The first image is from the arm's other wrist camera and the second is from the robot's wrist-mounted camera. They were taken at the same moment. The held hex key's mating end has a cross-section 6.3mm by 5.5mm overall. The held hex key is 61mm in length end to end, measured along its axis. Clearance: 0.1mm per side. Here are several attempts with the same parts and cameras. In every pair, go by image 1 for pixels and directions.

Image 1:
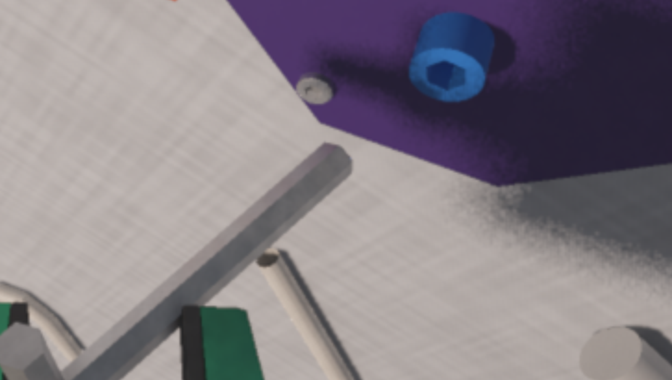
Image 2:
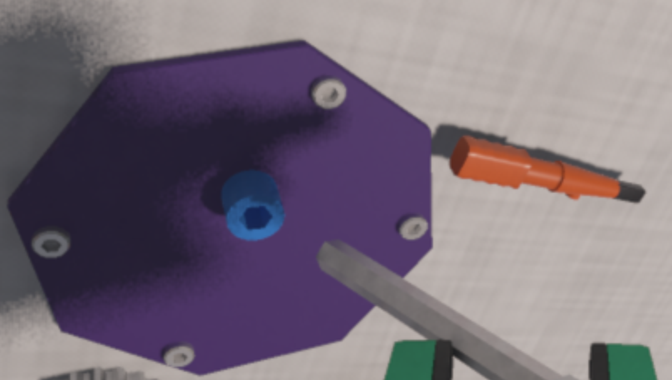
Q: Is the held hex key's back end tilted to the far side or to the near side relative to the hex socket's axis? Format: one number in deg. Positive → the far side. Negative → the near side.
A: 7

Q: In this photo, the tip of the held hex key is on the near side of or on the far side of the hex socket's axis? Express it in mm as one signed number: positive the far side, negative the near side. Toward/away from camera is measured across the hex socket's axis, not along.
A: 3.0

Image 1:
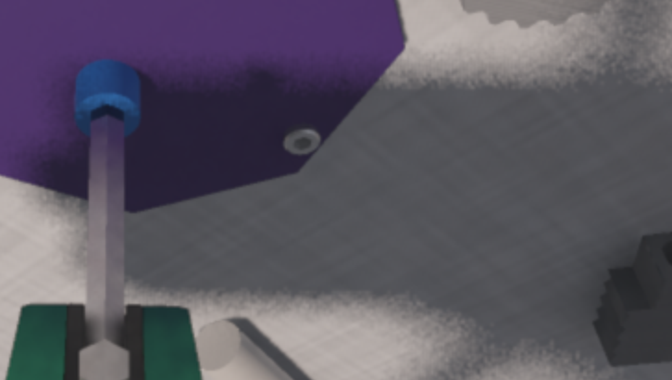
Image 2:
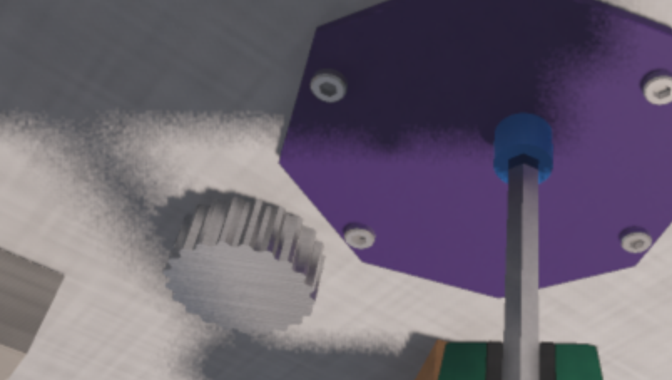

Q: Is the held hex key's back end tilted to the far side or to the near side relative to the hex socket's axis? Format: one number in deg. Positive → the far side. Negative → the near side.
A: 0

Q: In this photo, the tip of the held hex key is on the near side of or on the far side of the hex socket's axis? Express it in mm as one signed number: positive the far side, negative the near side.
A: 0.0
